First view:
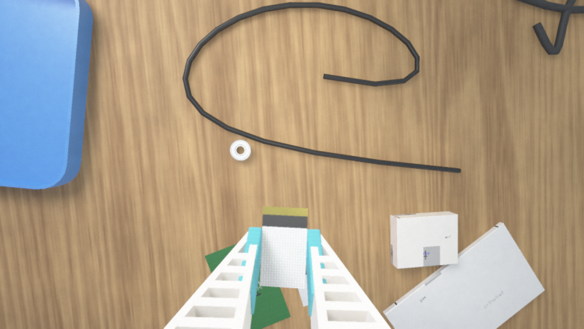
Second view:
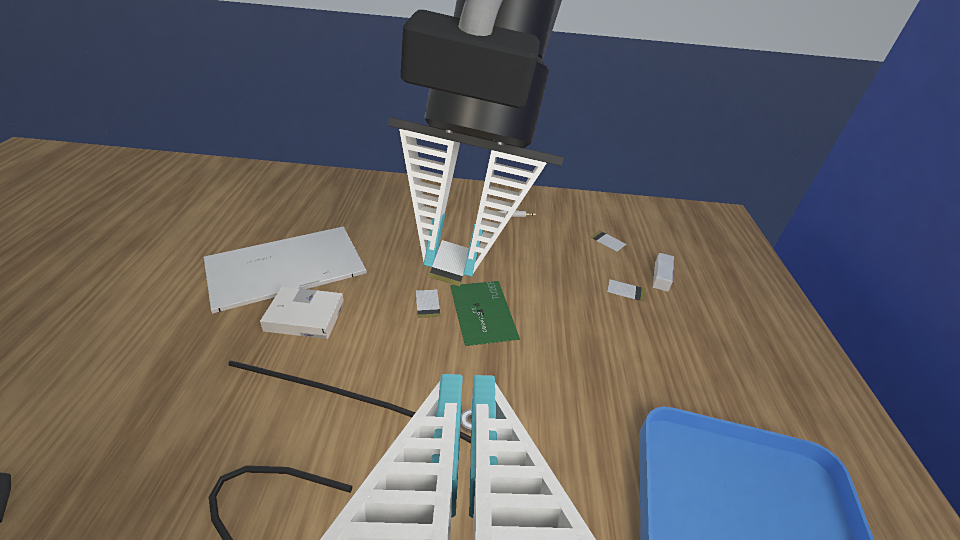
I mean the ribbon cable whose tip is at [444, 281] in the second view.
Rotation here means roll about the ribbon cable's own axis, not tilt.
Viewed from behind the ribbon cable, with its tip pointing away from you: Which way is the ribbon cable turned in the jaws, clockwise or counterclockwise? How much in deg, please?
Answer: counterclockwise, 5°
